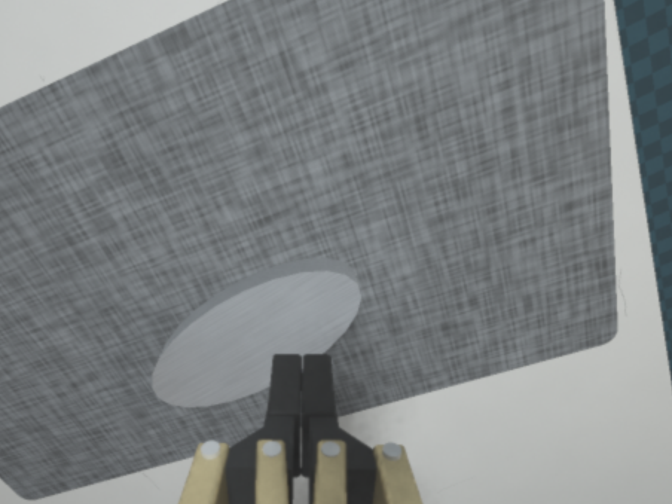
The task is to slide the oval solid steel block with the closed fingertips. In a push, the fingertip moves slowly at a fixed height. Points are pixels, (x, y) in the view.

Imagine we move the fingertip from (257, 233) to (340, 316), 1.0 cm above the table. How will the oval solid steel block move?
It slides, and turns clockwise by about 35° (seen from above).
